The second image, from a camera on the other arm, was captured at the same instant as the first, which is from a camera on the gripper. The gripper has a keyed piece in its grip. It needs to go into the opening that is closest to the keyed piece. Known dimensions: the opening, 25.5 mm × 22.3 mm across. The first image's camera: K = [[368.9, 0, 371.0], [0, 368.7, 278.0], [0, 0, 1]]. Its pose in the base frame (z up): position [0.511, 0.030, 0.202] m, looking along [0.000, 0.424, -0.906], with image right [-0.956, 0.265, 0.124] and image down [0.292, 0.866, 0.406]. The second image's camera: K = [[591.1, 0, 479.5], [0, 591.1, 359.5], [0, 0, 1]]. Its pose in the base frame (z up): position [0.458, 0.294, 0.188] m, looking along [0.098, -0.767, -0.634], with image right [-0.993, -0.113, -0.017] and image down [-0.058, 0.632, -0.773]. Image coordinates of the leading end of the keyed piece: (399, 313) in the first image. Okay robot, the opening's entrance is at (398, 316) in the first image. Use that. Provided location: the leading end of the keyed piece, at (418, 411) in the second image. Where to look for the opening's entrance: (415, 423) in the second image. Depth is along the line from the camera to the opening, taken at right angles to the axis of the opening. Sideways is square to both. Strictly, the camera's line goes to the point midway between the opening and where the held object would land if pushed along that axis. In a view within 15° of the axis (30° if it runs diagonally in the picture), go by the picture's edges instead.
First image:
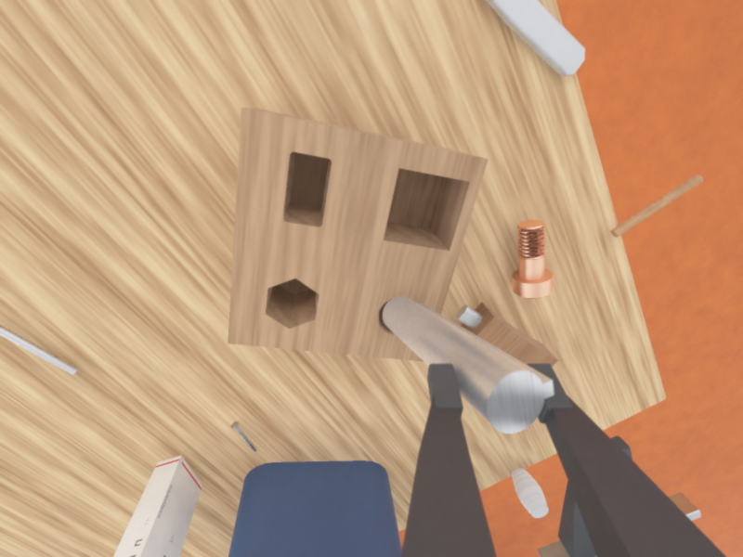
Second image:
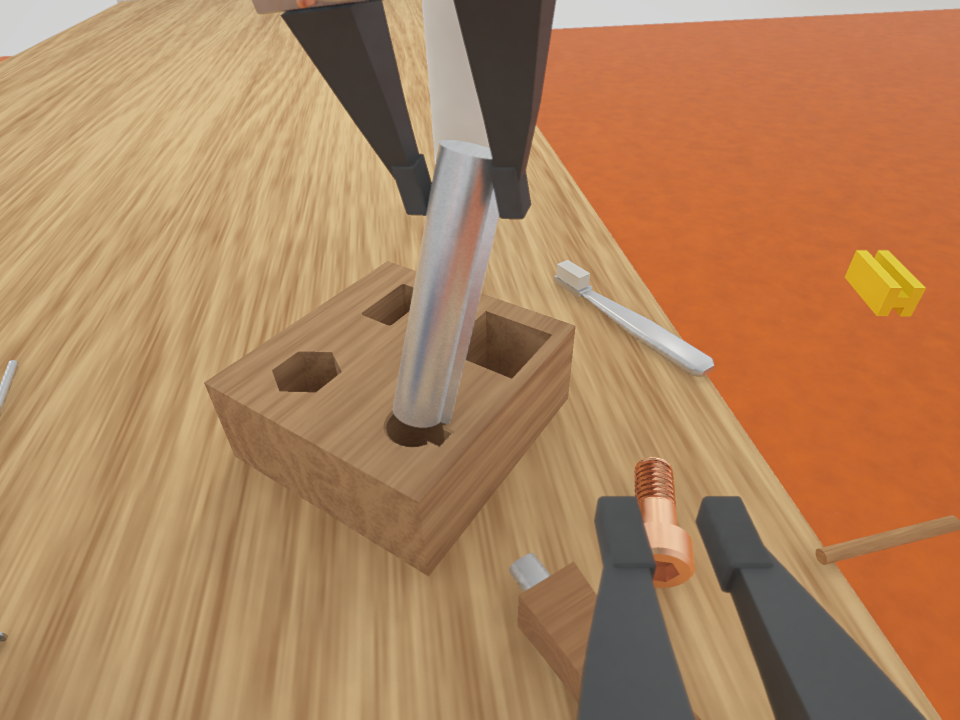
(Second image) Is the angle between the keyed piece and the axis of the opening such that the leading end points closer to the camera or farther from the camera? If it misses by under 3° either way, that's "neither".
closer
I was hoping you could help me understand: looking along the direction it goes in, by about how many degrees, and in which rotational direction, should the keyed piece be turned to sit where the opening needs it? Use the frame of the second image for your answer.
21.8° clockwise
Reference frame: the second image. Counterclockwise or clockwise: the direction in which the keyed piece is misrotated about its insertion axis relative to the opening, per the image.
counterclockwise
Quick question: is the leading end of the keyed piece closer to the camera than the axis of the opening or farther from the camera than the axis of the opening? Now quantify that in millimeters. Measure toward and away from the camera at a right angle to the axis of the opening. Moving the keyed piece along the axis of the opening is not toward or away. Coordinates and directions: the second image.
3 mm farther
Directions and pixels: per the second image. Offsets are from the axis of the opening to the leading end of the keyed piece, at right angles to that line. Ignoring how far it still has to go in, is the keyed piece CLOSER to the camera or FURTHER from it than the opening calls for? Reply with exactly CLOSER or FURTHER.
FURTHER
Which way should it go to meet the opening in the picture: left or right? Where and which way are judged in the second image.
Left
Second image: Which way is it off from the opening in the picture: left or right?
Right
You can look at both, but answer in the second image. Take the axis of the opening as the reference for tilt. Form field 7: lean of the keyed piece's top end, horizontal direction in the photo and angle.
Right, 14.6°
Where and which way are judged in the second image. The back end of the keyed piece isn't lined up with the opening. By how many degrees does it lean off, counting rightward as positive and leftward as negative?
+14.6°
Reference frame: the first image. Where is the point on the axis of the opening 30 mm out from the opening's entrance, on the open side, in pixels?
(410, 347)
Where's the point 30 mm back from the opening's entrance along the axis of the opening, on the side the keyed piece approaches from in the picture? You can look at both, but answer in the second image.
(407, 363)
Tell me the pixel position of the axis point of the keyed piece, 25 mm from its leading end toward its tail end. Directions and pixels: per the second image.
(429, 356)
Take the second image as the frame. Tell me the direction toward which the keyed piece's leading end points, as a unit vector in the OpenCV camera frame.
[-0.21, 0.84, 0.49]
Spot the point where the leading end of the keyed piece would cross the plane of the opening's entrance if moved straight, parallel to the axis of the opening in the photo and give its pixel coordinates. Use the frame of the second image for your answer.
(418, 417)
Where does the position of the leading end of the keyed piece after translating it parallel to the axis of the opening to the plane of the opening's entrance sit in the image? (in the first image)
(398, 310)
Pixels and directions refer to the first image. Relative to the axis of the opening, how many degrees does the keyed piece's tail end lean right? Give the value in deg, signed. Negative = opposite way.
13.0
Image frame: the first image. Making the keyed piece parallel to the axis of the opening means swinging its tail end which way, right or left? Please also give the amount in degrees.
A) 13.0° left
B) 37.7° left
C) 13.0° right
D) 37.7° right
A
